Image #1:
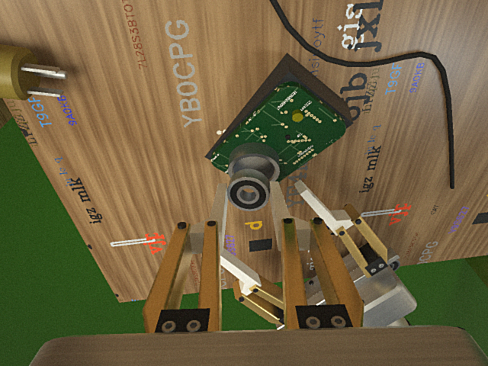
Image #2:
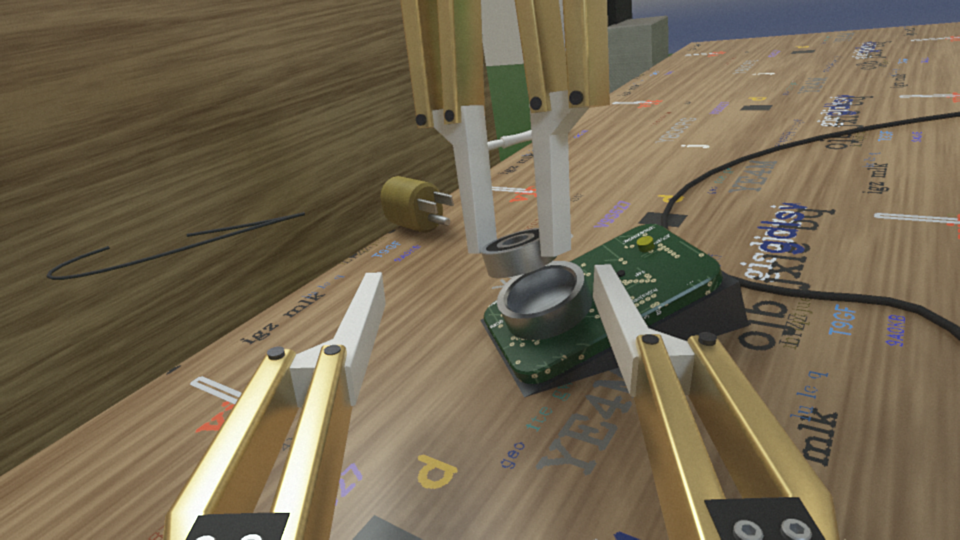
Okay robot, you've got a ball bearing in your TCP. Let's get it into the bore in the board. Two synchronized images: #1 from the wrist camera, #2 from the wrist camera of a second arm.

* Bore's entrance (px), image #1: (253,172)
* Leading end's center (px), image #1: (249,186)
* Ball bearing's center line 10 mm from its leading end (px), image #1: (247,195)
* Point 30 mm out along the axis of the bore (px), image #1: (253,206)
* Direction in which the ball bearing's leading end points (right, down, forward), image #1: [0.12, -0.57, 0.81]
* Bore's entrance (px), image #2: (539,288)
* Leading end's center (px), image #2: (522,264)
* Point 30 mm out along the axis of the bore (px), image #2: (513,226)
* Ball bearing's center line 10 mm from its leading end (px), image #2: (515,240)
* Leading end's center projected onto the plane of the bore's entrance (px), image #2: (533,289)
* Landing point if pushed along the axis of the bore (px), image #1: (249,172)

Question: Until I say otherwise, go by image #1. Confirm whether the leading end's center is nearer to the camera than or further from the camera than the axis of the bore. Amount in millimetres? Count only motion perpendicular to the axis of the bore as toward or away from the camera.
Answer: 1 mm further

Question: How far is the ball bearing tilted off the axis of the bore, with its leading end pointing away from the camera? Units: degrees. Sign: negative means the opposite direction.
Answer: 15

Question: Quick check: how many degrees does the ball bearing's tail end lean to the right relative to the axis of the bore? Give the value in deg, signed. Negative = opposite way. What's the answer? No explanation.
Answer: -5

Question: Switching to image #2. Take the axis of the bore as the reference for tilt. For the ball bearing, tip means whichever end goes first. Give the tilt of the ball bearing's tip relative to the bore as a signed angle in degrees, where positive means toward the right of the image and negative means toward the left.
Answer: -6°

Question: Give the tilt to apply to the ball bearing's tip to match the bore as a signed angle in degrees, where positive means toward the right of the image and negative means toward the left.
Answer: +6°
